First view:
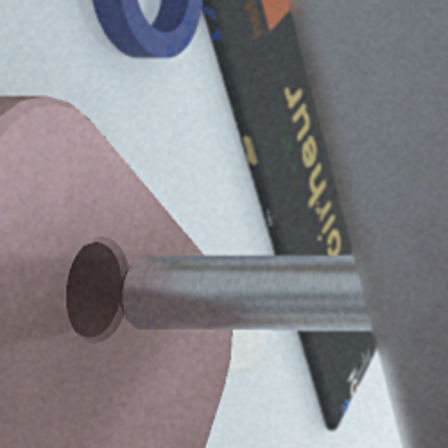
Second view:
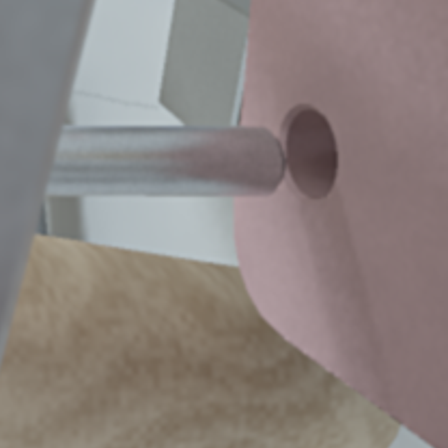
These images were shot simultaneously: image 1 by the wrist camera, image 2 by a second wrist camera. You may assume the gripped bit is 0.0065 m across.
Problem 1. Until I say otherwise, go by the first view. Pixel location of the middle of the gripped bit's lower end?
(136, 292)
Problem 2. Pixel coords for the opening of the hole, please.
(99, 289)
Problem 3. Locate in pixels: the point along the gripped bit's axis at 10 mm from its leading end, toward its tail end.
(250, 292)
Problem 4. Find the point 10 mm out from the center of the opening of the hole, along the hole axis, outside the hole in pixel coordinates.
(211, 290)
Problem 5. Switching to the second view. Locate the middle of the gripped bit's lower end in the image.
(268, 161)
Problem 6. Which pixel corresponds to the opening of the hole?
(306, 153)
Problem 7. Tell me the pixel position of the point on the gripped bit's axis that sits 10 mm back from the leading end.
(162, 160)
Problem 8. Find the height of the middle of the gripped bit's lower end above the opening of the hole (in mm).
3.8
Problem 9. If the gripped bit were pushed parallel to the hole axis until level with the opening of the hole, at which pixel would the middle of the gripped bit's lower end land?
(309, 161)
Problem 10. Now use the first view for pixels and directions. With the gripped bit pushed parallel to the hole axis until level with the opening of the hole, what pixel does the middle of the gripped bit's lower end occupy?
(94, 291)
